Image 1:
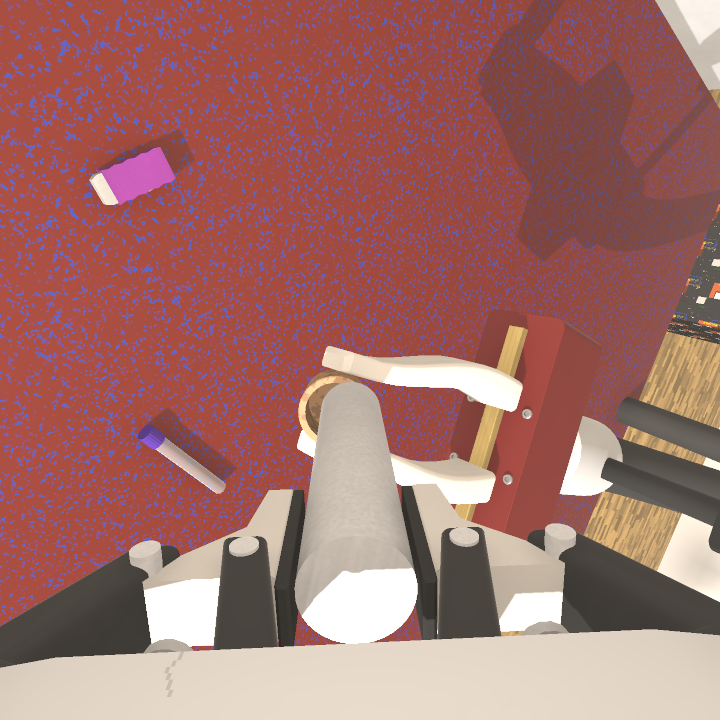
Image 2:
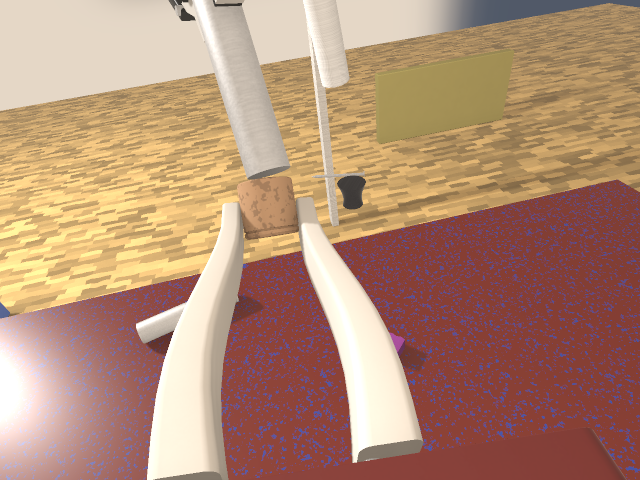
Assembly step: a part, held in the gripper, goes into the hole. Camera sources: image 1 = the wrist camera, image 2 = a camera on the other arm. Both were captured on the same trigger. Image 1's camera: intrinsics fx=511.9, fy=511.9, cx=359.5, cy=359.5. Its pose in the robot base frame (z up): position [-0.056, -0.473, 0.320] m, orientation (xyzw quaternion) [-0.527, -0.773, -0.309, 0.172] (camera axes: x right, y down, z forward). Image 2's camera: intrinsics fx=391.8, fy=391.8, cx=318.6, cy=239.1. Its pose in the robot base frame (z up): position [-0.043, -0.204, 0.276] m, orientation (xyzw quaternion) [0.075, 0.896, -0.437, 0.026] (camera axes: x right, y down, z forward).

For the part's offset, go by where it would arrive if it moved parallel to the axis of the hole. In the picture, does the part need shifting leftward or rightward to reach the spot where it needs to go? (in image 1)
It needs shifting leftward.

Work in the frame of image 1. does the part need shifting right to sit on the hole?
no

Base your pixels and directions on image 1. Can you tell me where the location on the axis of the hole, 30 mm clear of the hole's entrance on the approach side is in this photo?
(333, 431)

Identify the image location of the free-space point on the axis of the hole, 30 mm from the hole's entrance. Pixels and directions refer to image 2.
(253, 115)

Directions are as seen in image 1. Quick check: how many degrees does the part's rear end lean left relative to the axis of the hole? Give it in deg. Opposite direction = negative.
+0.6

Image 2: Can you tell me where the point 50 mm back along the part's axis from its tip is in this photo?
(234, 60)

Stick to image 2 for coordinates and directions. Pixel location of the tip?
(269, 172)

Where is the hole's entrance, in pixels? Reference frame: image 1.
(334, 412)

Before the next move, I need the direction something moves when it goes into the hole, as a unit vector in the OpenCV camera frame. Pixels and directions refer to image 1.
[-0.04, -0.08, 1.00]

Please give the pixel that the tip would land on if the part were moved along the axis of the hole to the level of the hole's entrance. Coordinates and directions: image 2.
(270, 179)

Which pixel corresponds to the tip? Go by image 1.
(350, 410)

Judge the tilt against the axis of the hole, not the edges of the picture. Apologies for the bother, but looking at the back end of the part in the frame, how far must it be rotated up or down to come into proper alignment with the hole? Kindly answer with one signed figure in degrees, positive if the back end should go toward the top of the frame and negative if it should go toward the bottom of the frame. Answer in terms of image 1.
+8.1°

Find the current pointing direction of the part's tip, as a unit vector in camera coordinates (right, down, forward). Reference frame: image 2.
[0.29, 0.96, 0.06]

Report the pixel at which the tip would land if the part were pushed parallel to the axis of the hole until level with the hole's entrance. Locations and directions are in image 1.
(350, 408)

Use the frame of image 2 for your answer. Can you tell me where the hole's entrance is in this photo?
(264, 182)

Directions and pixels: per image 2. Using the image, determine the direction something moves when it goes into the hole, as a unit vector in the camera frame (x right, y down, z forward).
[0.16, 0.99, 0.01]

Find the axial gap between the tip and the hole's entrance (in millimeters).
2.9 mm

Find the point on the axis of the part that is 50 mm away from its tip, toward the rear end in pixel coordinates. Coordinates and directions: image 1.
(352, 477)

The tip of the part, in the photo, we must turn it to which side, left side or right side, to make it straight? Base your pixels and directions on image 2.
left

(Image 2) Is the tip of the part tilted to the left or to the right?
The tip is tilted to the right.
